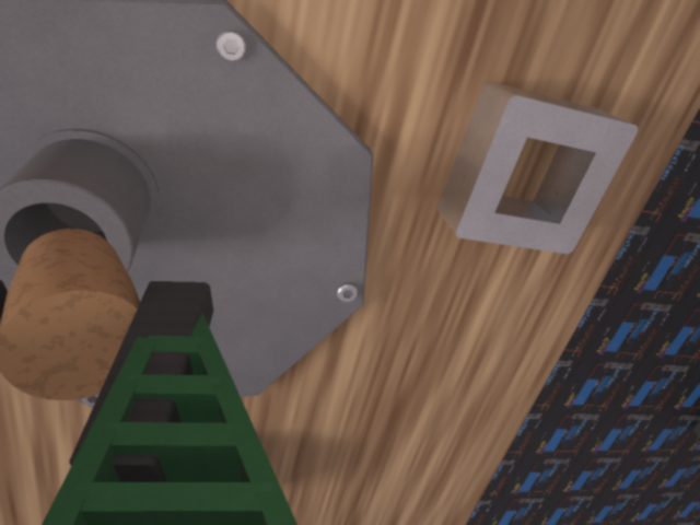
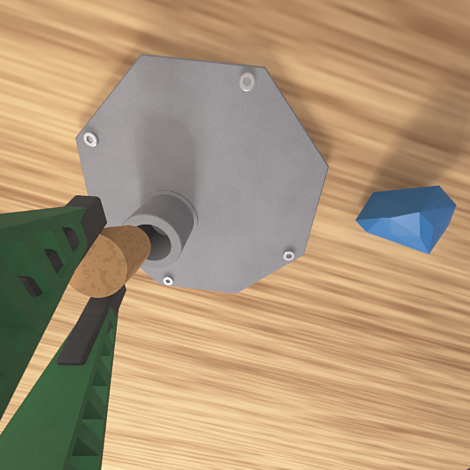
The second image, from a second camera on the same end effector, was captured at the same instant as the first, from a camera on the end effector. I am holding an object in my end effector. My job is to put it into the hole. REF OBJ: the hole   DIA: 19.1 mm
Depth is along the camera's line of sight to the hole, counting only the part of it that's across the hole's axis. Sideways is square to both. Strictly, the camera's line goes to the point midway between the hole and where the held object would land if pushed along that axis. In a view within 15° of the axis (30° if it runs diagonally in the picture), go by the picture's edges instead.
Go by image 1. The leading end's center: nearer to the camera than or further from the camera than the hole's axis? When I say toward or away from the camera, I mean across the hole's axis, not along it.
Nearer

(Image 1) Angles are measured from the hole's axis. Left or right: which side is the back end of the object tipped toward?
Right

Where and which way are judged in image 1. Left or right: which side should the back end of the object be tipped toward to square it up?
Left
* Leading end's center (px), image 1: x=71, y=267
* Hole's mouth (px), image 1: x=58, y=245
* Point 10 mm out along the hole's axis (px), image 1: x=41, y=271
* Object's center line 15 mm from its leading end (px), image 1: x=75, y=314
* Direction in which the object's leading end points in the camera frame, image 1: [-0.46, -0.49, 0.74]
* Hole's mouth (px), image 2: x=150, y=243
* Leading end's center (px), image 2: x=130, y=245
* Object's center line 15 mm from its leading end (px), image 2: x=109, y=257
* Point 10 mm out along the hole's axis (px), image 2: x=141, y=255
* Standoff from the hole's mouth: 12.9 mm
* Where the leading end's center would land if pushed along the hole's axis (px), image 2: x=144, y=229
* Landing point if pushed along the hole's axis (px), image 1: x=89, y=234

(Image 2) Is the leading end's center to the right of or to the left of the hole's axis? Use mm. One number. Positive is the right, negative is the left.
-5.6

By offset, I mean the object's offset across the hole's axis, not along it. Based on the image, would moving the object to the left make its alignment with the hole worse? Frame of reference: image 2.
Yes

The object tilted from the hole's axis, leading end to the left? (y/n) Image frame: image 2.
No

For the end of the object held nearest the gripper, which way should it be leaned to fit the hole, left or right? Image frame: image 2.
right
